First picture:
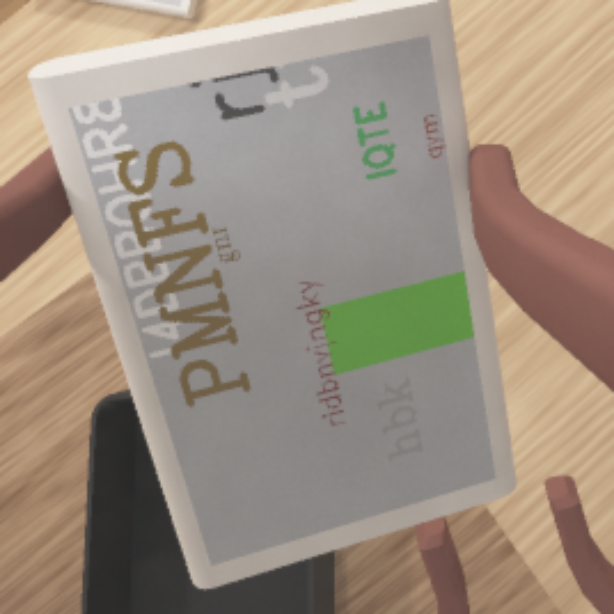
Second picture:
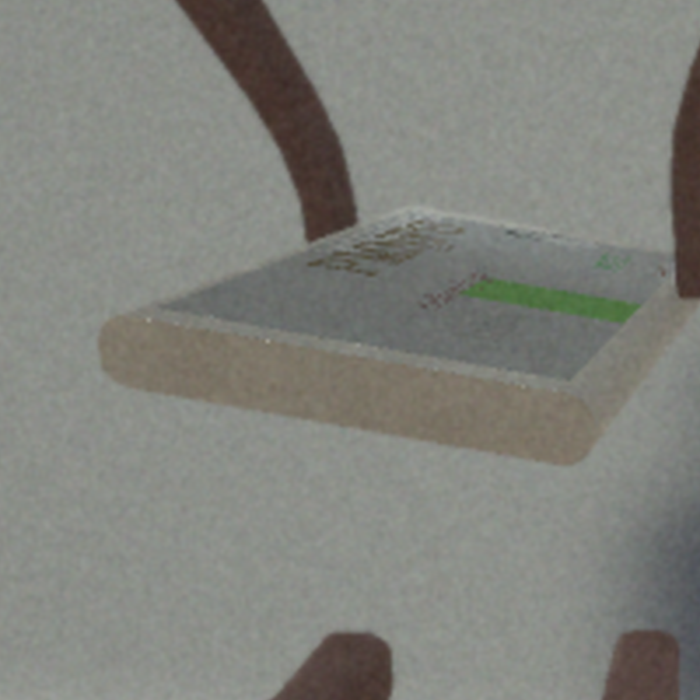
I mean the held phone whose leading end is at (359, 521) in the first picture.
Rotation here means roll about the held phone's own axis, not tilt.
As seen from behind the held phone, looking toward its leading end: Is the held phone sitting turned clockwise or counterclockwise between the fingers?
Counterclockwise

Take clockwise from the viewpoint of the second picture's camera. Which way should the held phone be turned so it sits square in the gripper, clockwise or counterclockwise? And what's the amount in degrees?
Counterclockwise, 13°

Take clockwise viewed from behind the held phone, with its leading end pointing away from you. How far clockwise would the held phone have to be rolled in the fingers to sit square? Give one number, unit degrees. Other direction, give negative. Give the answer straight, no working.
13
